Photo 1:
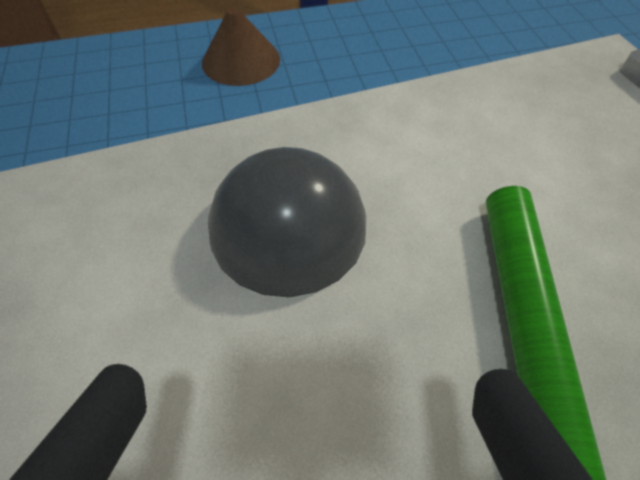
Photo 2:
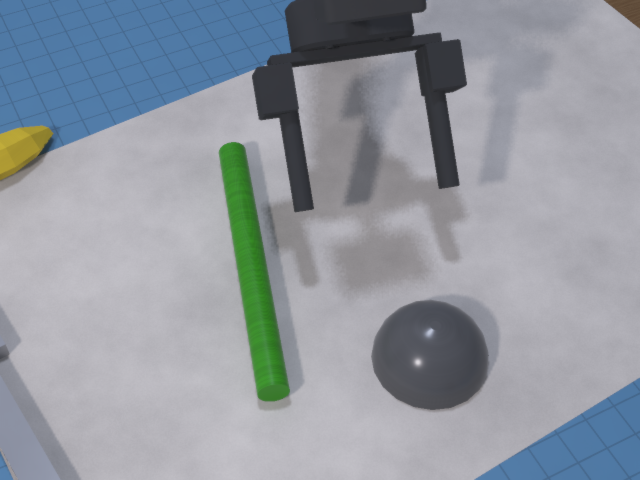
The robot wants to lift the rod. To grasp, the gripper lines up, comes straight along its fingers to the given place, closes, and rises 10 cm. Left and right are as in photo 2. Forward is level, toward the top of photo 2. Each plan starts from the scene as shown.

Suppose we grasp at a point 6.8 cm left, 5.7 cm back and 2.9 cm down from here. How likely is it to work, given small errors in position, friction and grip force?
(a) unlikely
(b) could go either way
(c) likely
a

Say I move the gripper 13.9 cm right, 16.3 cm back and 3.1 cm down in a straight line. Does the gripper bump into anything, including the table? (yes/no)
yes

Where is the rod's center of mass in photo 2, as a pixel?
(251, 261)
